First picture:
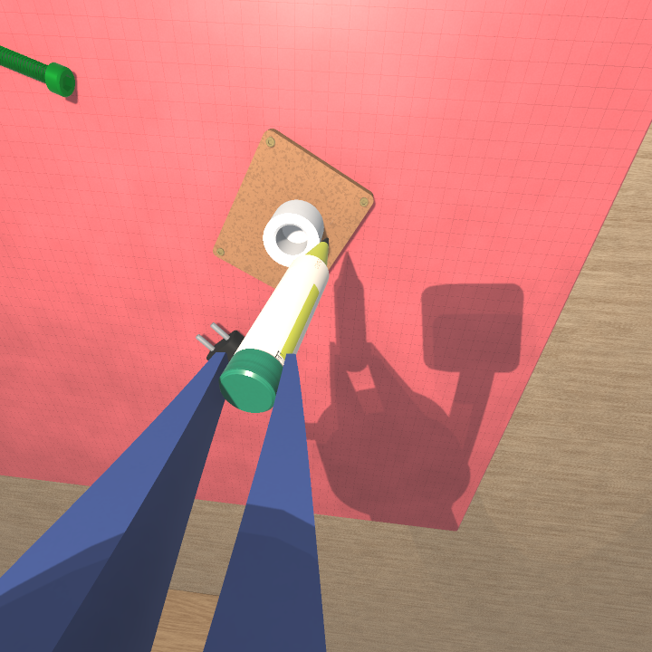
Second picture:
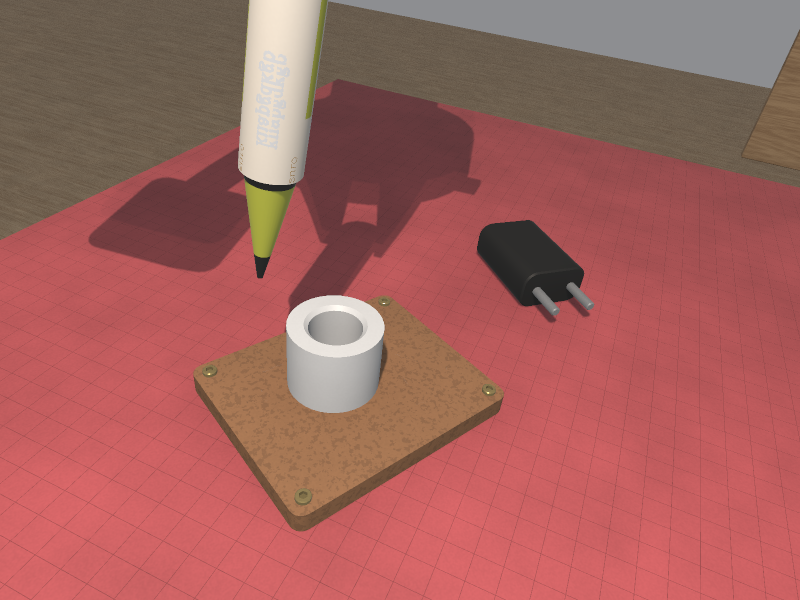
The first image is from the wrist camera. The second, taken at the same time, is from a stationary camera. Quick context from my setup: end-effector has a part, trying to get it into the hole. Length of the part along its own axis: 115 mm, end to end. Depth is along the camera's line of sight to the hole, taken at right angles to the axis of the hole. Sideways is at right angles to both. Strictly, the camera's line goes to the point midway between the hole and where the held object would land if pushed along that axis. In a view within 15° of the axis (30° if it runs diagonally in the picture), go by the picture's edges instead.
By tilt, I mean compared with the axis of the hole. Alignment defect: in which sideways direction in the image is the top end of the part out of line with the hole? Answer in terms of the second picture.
Right
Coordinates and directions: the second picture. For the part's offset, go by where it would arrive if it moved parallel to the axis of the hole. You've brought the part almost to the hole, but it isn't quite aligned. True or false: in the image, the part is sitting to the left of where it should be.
True
